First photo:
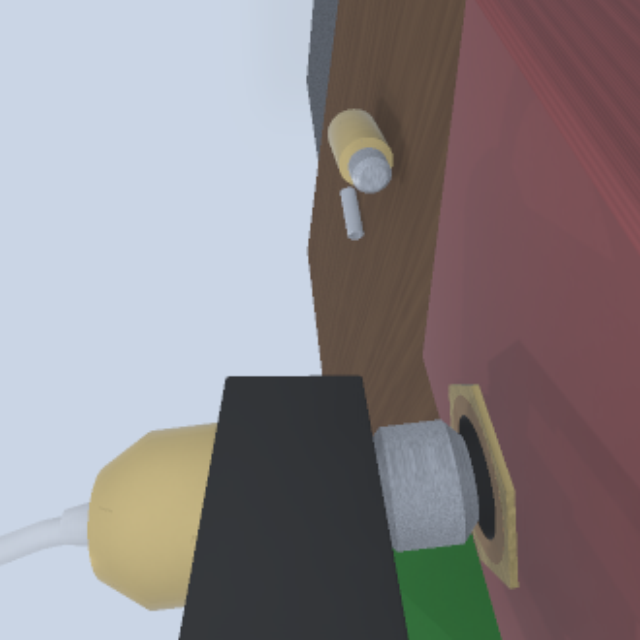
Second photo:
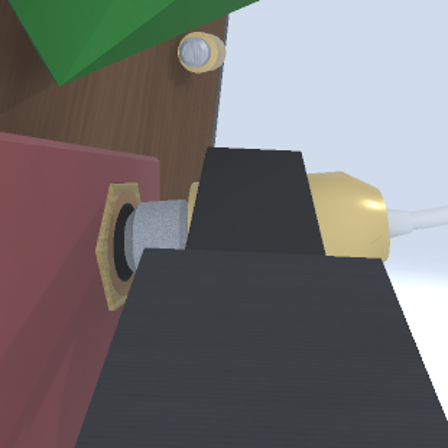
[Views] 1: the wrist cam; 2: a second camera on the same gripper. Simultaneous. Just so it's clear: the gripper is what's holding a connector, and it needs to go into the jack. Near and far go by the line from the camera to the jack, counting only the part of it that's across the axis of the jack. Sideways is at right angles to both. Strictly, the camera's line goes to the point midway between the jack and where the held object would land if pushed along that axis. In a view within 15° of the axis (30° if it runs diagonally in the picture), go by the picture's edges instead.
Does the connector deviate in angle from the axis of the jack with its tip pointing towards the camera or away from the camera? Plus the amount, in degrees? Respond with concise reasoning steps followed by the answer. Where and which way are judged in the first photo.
Tip at [468, 477]
50 mm back along its center line: [123, 519]
If it were straight, that would be at [116, 528]
The difference has a component of 6.1 px away from the camera
At about 1.89 px/mm, that's 6.1 / 1.89 = 3.2 mm
Its rear end leans asin(3.2 / 50) = 4° that way, so its tip points towards the camera
So: Towards, 4°
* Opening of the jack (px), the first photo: [475, 475]
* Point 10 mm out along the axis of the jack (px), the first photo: [407, 485]
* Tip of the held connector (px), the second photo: [132, 241]
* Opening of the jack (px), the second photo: [126, 241]
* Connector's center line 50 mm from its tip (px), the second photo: [368, 224]
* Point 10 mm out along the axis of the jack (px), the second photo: [173, 241]
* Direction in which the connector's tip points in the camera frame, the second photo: [-1.00, 0.08, 0.04]
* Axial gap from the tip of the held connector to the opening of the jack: 1.2 mm
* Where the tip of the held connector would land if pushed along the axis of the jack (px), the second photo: [126, 241]
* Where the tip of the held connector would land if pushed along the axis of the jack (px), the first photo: [476, 476]
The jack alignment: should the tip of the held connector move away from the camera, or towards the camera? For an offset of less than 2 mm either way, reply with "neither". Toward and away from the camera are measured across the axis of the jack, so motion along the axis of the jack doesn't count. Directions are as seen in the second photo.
neither
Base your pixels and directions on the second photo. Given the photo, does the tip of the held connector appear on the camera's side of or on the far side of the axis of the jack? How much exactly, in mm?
Camera's side, 0.1 mm
